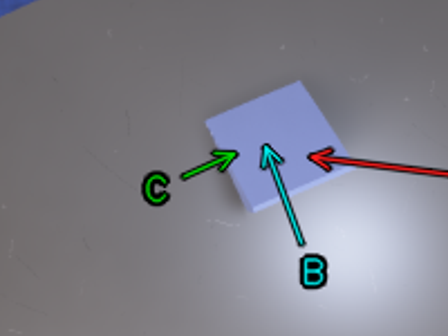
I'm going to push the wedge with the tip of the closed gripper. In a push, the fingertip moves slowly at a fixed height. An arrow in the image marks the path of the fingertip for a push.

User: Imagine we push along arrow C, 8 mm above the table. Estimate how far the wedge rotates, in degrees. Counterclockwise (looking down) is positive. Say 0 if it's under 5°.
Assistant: -9
